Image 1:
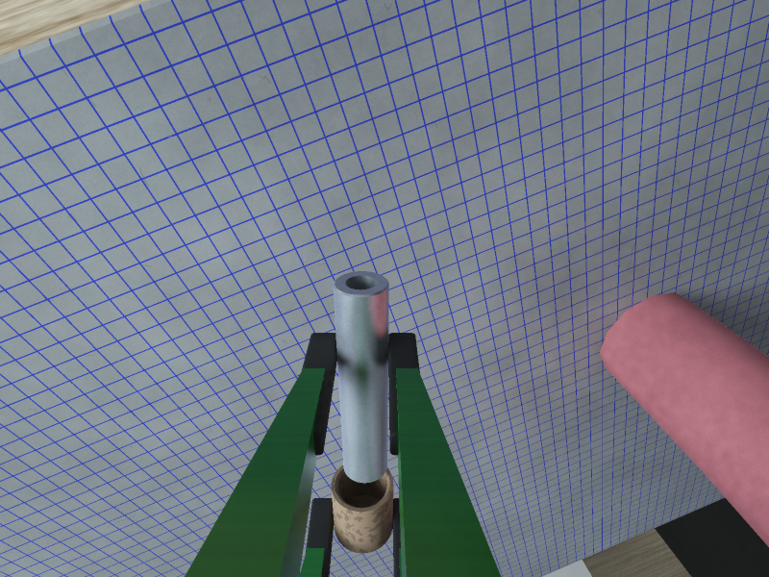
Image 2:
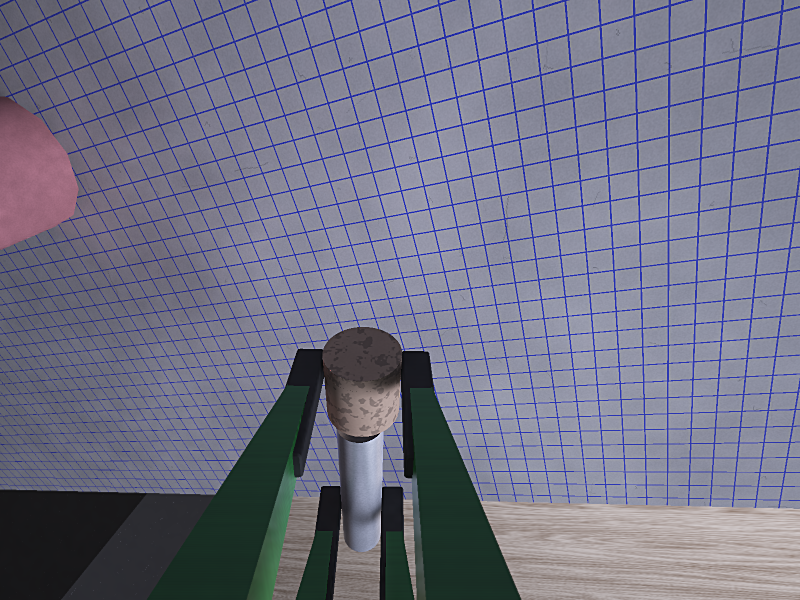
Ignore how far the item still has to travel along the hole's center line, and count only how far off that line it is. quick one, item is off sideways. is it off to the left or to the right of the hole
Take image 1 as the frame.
to the right
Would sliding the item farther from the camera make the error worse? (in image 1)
Yes
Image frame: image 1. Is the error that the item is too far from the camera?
Yes
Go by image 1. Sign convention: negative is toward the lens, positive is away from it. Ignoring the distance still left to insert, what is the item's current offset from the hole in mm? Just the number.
1
